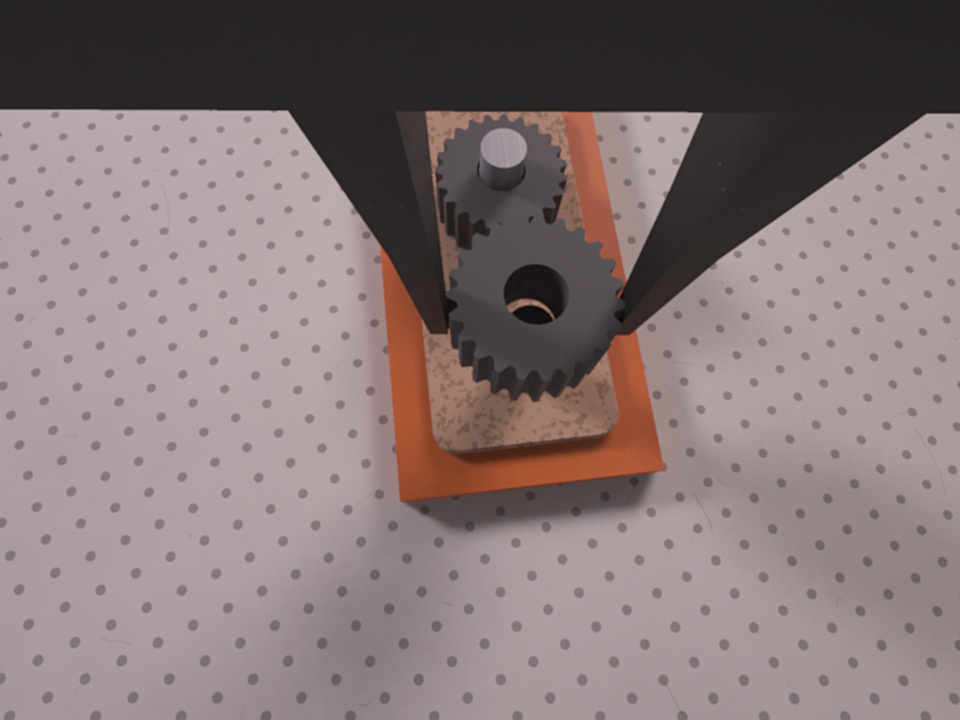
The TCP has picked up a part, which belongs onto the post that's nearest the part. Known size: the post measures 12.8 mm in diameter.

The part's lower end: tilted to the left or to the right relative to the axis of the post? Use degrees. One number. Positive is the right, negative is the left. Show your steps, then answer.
Lower end at [526, 325]
20 mm back along its center line: [536, 294]
If it were straight, that would be at [536, 294]
The difference has a component of 0.0 px to the left
At about 4.59 px/mm, that's 0.0 / 4.59 = 0.0 mm
Its top leans asin(0.0 / 20) = 0° that way
Answer: 0
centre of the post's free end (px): [530, 328]
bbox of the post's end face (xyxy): [505, 304, 556, 352]
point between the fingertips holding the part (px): [529, 327]
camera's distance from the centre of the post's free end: 15.3 cm
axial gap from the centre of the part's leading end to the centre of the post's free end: 1.7 mm
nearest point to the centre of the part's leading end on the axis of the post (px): [531, 325]
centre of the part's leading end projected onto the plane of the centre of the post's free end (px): [526, 328]
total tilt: 0 degrees
